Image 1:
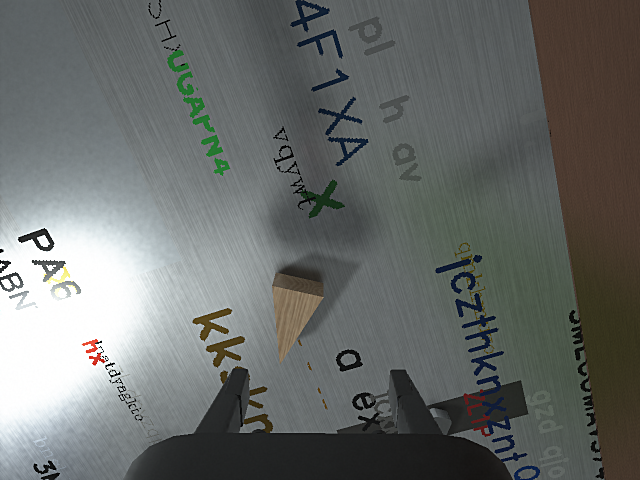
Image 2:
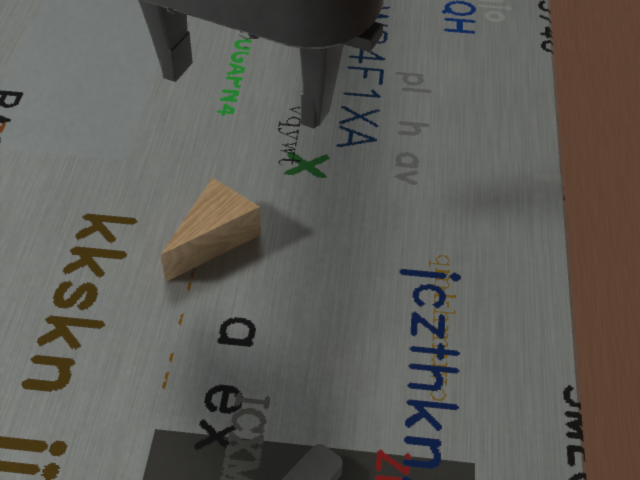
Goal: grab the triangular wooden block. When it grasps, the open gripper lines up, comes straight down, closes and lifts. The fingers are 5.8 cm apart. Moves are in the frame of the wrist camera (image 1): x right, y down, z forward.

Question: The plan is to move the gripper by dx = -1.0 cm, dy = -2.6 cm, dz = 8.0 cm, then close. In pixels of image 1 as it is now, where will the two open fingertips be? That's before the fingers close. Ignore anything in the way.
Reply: (256, 294) and (350, 294)

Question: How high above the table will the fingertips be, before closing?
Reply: 0.9 cm

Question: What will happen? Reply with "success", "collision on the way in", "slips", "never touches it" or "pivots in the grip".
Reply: success
